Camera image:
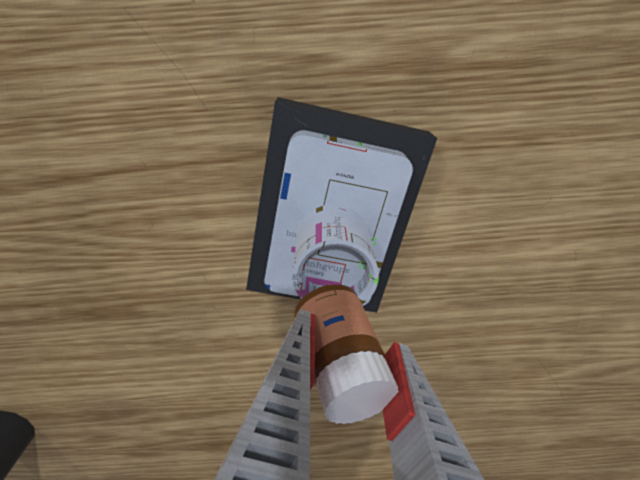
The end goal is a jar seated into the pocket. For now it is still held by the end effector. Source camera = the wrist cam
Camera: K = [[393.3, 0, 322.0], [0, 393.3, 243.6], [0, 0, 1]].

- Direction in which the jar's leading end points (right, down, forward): [-0.27, -0.63, 0.73]
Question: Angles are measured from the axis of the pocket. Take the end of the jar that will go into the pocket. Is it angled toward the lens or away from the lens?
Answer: Toward the lens
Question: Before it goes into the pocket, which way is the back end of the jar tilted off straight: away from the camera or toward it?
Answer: The back end is tilted 14° away from the camera.
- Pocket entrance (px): [335, 278]
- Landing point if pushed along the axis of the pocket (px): [324, 285]
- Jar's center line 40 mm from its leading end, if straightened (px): [326, 371]
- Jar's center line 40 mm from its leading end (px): [355, 384]
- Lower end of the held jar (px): [325, 304]
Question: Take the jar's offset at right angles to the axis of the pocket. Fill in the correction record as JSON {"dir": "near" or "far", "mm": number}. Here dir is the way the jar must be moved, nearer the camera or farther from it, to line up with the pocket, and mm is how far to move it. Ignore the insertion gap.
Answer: {"dir": "near", "mm": 4.0}
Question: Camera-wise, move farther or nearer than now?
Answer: Nearer
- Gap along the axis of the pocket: 15.5 mm
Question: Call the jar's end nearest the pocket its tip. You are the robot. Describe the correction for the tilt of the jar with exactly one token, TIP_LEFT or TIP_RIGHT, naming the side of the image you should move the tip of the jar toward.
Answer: TIP_RIGHT
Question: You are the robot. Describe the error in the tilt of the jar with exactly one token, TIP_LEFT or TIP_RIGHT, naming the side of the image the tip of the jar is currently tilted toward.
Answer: TIP_LEFT
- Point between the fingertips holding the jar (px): [347, 341]
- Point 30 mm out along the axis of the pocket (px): [338, 317]
